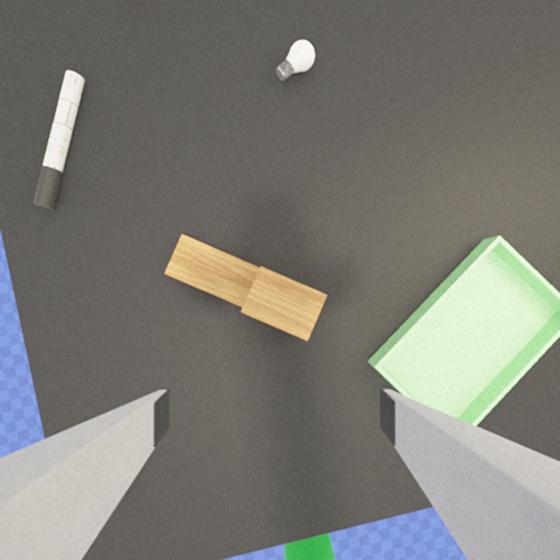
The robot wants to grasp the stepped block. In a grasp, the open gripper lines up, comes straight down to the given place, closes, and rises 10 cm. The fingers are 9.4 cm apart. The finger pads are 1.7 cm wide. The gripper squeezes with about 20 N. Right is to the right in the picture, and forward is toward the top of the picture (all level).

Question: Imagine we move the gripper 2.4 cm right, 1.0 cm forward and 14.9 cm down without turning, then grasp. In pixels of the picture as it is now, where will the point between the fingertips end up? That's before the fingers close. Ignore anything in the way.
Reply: [300, 333]

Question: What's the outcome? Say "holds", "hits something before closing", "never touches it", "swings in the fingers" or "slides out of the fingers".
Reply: slides out of the fingers
